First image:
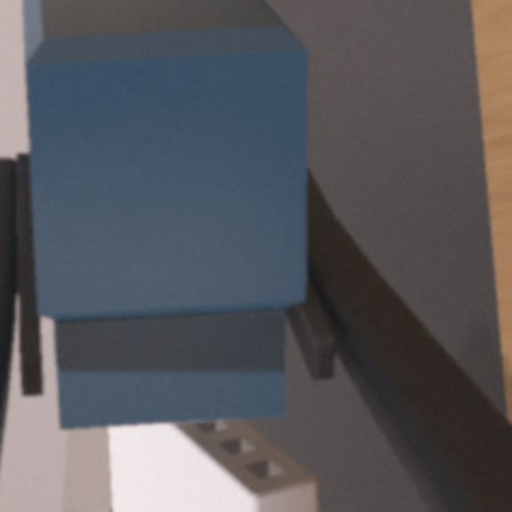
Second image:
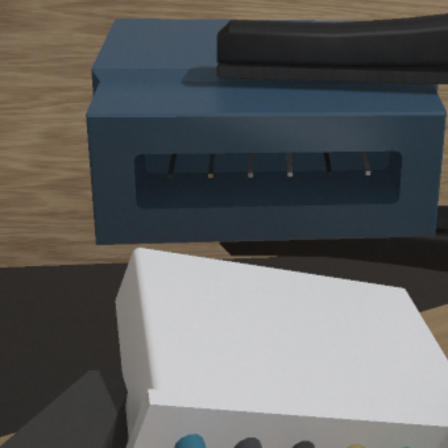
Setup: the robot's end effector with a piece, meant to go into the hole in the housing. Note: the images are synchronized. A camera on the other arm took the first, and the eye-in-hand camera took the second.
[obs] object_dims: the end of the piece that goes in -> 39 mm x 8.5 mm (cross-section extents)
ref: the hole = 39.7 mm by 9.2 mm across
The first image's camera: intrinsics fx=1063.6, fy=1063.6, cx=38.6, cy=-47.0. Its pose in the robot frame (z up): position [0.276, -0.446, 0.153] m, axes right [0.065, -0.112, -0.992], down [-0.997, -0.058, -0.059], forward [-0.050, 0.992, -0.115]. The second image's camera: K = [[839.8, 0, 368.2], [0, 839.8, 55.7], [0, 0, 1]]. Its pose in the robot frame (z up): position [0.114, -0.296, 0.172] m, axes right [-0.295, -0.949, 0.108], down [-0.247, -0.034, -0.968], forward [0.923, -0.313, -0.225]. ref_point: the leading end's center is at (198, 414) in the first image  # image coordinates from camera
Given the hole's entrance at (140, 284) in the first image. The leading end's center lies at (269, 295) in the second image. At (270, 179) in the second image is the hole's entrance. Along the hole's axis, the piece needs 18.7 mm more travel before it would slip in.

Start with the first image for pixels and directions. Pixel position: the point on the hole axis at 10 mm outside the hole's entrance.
(142, 358)
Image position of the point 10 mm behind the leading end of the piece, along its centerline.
(202, 493)
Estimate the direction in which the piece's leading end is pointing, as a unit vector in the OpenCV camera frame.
[-0.05, -1.00, -0.02]
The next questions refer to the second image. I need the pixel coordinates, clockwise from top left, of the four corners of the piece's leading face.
(134, 245), (407, 287), (384, 337), (113, 303)
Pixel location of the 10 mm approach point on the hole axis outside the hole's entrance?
(271, 215)
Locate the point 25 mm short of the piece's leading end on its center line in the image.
(321, 436)
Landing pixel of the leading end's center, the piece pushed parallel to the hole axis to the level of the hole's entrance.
(268, 219)
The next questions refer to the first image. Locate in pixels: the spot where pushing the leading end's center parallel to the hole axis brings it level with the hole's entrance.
(196, 280)
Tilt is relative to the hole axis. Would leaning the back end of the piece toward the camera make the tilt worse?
Yes
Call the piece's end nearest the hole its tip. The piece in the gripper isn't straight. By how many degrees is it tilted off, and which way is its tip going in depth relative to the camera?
11.7°, tip away from the camera
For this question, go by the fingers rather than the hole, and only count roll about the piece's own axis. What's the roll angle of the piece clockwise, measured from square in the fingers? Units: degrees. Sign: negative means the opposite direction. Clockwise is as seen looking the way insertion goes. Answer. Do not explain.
19.4
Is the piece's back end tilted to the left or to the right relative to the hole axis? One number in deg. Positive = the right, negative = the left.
1.4
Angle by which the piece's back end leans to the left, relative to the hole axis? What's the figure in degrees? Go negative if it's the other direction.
-1.4
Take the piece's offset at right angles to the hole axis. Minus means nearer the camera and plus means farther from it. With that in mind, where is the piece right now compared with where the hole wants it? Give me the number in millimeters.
+1 mm
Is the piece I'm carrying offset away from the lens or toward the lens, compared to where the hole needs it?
It's offset away from the lens.
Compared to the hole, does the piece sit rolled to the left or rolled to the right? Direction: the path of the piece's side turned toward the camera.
Right
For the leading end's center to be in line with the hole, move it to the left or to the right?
Left
